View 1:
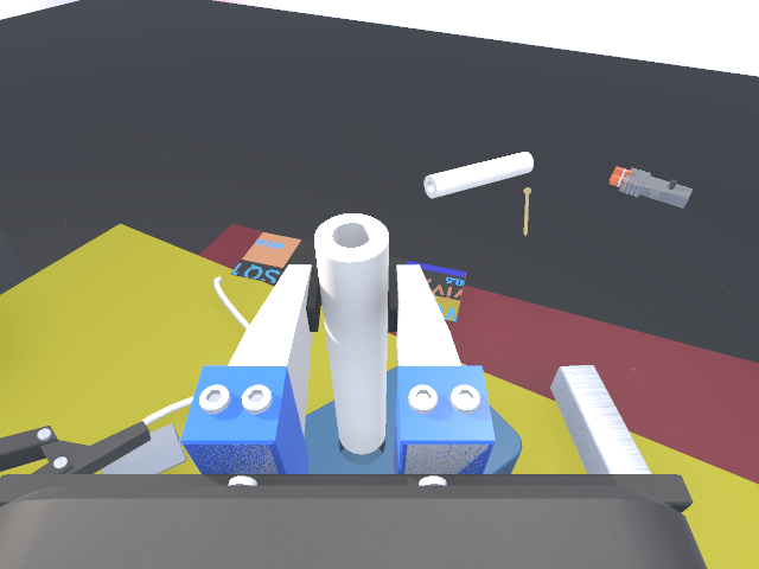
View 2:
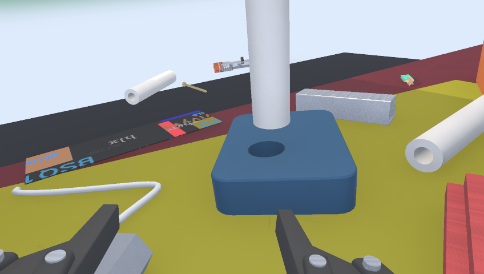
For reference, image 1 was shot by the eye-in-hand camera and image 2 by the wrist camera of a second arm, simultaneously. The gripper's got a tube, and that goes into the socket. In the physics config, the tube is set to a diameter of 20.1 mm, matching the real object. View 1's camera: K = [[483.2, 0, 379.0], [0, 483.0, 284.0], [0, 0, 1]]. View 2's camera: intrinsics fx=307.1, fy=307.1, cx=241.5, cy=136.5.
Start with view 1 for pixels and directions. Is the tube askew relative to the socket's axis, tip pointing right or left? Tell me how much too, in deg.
Right, 2 degrees
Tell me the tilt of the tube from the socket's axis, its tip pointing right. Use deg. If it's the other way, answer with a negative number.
+2
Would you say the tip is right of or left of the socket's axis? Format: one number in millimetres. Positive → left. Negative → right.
+0.1
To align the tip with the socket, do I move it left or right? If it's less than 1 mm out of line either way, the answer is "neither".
neither
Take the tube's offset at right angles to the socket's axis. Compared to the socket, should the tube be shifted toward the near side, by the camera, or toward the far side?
Toward the far side, 5.3 mm.
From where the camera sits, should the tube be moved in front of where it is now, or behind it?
behind
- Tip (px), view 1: (362, 431)
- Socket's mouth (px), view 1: (362, 442)
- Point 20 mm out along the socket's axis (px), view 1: (362, 418)
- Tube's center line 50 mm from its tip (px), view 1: (358, 364)
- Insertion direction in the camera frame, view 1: [-0.04, 0.75, 0.66]
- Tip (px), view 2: (271, 121)
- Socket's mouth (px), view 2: (266, 148)
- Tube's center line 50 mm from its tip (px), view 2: (268, 24)
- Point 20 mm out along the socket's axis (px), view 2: (263, 116)
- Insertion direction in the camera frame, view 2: [0.11, 0.92, 0.39]
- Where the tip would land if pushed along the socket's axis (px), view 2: (273, 150)
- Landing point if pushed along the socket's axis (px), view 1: (361, 453)
